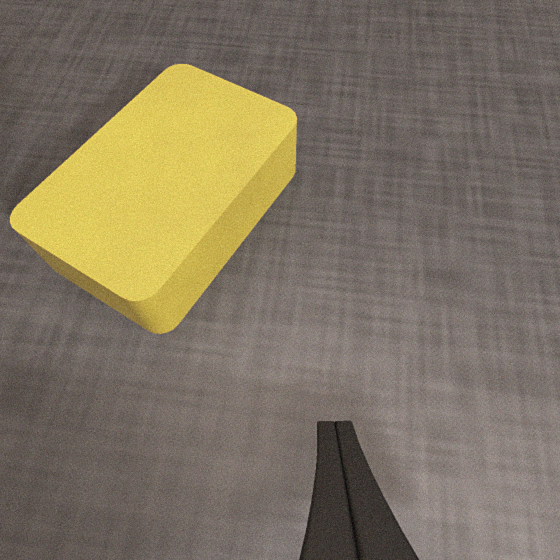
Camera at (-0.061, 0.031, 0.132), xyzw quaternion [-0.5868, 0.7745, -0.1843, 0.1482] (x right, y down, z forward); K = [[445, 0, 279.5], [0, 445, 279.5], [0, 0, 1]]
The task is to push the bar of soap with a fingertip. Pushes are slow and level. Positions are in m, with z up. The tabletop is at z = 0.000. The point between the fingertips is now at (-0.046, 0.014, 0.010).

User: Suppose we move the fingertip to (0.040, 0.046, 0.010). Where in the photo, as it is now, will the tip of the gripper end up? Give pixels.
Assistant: (164, 201)

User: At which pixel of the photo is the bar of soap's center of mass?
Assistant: (171, 189)

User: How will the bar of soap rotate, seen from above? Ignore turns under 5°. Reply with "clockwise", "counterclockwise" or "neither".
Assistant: clockwise
